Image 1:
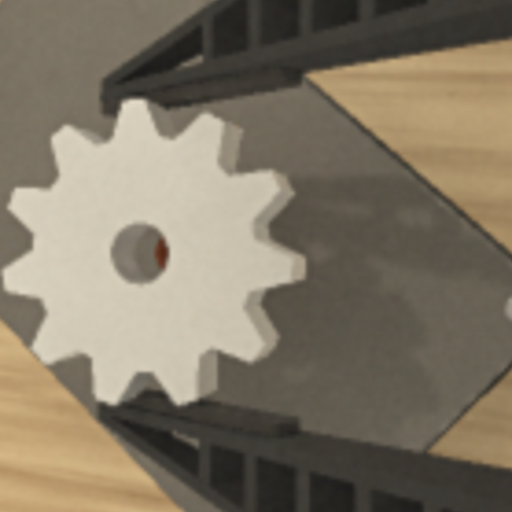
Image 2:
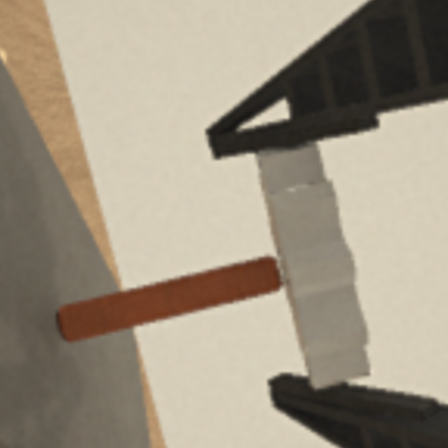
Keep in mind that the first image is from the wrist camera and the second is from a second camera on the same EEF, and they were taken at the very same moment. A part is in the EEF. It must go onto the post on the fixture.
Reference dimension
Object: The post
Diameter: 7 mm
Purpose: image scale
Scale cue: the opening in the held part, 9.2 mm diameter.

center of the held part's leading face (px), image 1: (162, 253)
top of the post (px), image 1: (173, 253)
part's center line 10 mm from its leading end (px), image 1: (140, 253)
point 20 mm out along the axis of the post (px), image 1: (129, 253)
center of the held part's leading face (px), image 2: (283, 268)
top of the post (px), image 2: (279, 271)
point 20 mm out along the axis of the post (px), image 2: (384, 246)
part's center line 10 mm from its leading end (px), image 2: (335, 256)
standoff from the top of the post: 0.0008 m
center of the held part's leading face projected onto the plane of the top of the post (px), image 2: (279, 269)
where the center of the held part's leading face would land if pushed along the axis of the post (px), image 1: (163, 253)
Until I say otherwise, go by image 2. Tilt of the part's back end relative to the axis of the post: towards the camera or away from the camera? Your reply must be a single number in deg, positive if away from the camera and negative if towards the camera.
0
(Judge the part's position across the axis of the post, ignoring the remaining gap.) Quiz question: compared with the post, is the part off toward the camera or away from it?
Away from it
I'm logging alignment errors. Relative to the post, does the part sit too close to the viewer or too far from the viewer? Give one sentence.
It sits too far from the viewer.
